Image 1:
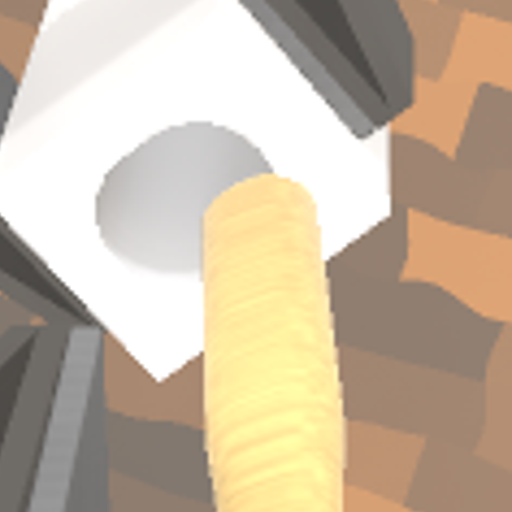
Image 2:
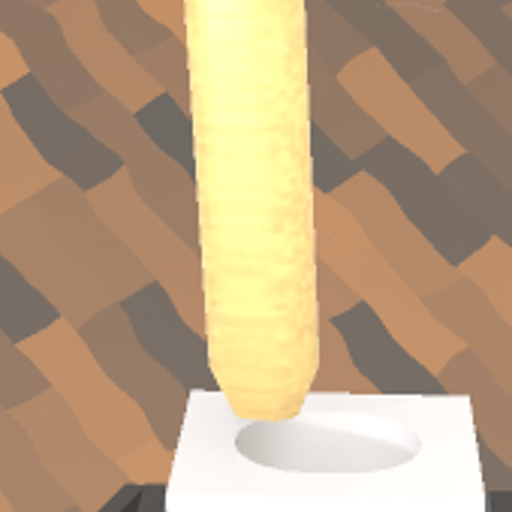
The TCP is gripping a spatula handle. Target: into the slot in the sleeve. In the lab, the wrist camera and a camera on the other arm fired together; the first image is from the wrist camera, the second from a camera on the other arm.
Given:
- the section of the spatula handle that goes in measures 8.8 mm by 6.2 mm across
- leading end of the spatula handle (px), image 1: (258, 199)
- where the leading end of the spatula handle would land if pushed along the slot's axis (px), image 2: (266, 427)
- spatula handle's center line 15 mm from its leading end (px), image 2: (256, 225)
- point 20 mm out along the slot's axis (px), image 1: (167, 321)
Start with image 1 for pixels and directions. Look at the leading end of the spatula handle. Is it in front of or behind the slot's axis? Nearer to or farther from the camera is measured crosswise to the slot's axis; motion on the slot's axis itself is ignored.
in front
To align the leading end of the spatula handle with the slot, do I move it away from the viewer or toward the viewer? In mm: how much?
2 mm away
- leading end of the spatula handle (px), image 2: (266, 412)
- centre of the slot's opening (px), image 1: (186, 204)
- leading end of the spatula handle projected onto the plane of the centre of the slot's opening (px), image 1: (258, 192)
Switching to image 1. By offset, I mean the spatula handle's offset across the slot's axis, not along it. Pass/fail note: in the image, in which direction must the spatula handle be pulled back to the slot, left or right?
Left
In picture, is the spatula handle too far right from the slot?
Yes
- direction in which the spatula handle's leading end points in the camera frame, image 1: [-0.06, -0.44, 0.90]
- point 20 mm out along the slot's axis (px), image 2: (332, 189)
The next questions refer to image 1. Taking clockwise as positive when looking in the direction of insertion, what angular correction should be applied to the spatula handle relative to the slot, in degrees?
-18.5°
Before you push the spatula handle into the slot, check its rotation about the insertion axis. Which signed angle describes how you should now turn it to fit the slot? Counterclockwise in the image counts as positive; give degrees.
+18.5°
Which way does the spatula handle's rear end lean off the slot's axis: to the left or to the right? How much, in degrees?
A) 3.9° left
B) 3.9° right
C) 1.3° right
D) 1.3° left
B
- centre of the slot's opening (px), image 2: (328, 441)
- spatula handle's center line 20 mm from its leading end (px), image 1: (266, 317)
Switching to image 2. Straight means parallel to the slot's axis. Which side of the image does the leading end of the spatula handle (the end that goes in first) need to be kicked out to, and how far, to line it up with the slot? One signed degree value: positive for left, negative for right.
3.0°
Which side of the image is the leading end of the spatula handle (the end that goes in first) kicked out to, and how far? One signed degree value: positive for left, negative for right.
-3.0°
